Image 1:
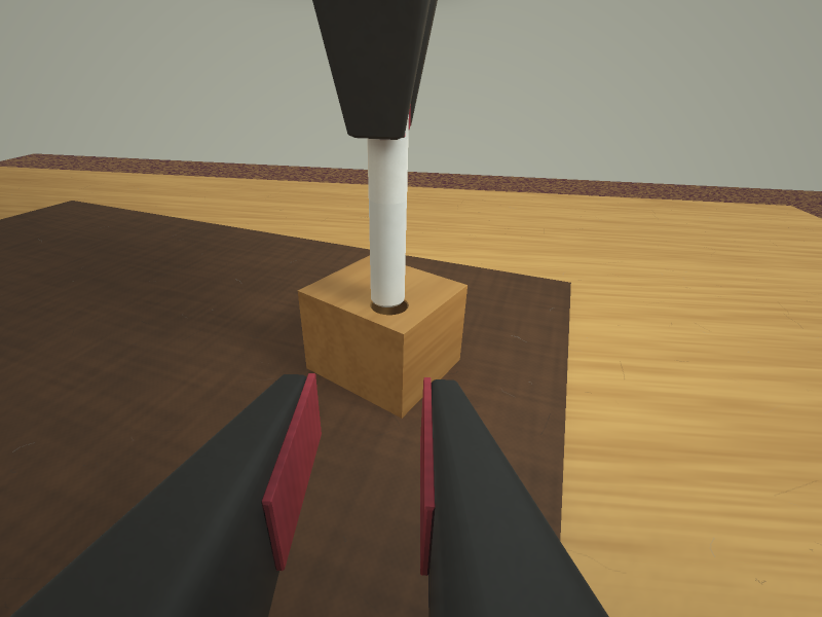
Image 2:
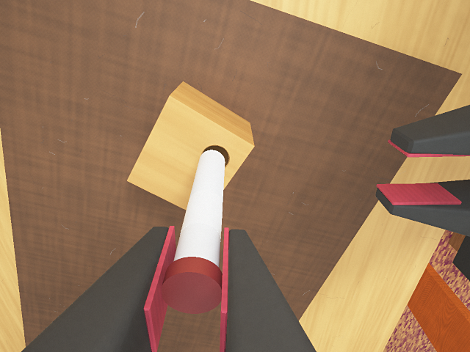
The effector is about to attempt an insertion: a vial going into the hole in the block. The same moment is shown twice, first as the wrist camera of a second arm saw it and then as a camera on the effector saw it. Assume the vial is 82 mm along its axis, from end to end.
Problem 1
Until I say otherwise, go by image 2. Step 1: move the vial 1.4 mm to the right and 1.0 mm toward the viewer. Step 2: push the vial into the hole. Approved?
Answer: Yes. It's already straight, so go ahead.
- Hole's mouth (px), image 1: (389, 305)
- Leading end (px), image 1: (387, 299)
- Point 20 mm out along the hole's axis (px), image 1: (389, 258)
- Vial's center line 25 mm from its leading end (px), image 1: (387, 240)
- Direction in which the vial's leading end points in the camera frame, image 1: [-0.03, 0.87, 0.49]
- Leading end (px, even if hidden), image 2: (212, 161)
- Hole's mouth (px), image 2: (215, 158)
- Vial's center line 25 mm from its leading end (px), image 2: (208, 185)
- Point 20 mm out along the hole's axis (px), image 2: (212, 176)
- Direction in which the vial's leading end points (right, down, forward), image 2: [0.01, -0.48, 0.88]
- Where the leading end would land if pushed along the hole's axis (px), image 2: (212, 160)
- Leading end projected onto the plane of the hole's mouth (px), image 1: (387, 303)
